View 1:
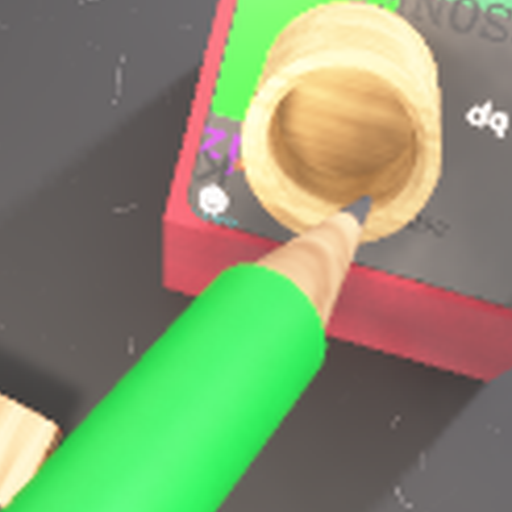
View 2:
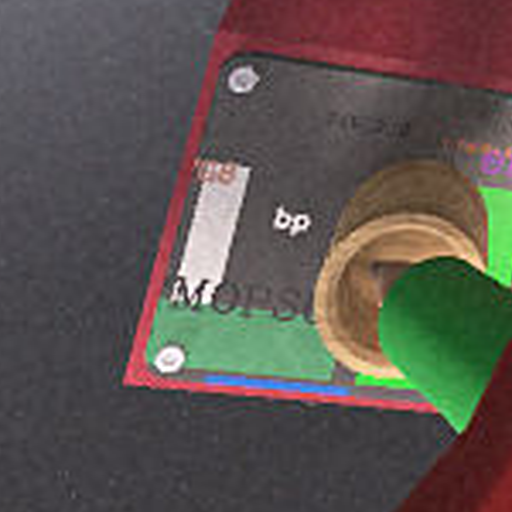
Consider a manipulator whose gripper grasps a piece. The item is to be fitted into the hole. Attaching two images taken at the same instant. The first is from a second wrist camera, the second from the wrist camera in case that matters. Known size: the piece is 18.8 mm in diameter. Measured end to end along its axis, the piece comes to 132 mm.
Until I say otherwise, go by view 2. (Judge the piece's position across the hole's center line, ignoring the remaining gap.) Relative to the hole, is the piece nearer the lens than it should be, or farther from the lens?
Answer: Nearer

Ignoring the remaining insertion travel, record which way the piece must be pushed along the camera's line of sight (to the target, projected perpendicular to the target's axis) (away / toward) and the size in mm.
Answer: Away, 6 mm

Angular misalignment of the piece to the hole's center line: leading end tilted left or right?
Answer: left

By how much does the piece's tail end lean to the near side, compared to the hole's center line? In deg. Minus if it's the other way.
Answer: 12
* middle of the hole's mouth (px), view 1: [340, 149]
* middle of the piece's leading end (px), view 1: [367, 200]
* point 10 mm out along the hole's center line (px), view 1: [337, 171]
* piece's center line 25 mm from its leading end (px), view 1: [302, 279]
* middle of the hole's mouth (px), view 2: [401, 295]
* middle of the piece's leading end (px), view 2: [375, 266]
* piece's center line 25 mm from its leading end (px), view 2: [412, 296]
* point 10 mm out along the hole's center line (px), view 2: [396, 318]
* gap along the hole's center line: 3 mm
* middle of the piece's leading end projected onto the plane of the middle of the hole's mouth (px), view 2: [376, 260]
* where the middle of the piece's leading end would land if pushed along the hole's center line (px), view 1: [368, 194]
